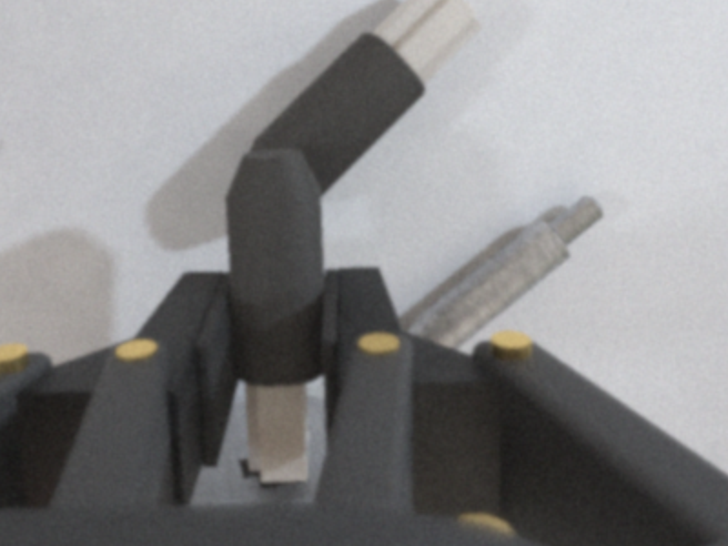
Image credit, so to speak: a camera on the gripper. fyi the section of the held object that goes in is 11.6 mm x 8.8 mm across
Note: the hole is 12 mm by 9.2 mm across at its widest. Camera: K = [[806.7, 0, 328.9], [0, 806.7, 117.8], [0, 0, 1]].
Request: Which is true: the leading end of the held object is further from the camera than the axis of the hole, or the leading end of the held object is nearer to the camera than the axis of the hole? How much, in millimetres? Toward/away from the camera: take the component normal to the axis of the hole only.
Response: 3 mm nearer
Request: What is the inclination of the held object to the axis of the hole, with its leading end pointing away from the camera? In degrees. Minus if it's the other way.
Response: -4
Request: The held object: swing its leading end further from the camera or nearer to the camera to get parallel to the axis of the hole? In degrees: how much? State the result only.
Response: 4° further
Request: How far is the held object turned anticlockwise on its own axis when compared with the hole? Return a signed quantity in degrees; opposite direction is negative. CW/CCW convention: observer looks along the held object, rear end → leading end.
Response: -15
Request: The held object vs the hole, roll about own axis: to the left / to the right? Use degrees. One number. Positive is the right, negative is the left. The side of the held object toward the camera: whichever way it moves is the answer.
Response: -15
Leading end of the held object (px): x=286, y=461
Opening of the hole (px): x=276, y=462
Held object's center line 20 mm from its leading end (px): x=280, y=336
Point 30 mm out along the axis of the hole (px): x=267, y=282
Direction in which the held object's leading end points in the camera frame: [0.04, 0.99, 0.10]
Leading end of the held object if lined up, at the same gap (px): x=275, y=452
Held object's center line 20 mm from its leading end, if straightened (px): x=280, y=339
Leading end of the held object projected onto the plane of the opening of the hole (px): x=287, y=472
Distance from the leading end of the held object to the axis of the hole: 3 mm
